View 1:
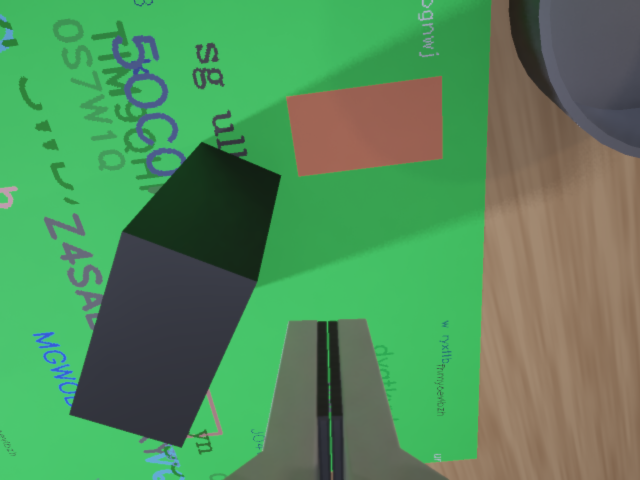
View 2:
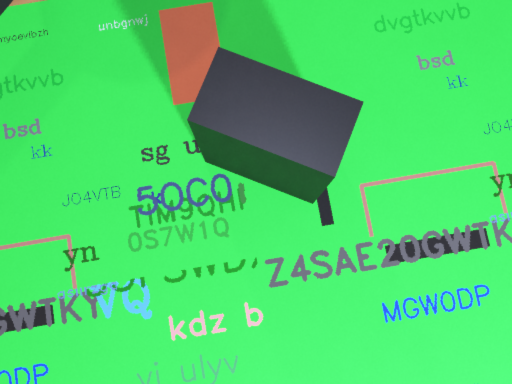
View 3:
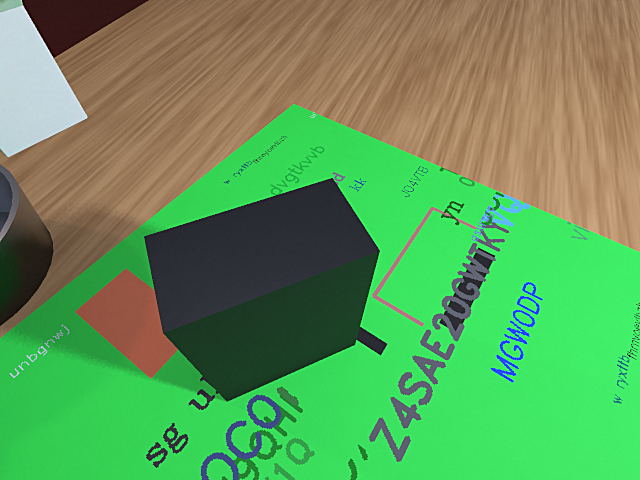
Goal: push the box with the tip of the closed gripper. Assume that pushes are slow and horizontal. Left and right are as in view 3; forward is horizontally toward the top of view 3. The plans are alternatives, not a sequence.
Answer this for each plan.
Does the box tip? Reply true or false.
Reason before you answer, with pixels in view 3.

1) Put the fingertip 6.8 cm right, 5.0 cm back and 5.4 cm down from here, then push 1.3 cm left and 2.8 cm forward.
Center of mass: (273, 303)
Path: (277, 359) to (249, 283)
The push is 8.5 cm up, and the edge of the base is 2.1 cm past the center of mass.
Tipping takes table friction over about 0.2, and most tables have more.
Answer: true

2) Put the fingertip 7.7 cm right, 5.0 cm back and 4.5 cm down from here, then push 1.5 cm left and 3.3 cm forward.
Center of mass: (273, 303)
Path: (303, 351) to (265, 260)
The push is 9.4 cm up, and the edge of the base is 2.0 cm past the center of mass.
Tipping takes table friction over about 0.2, and most tables have more.
Answer: true
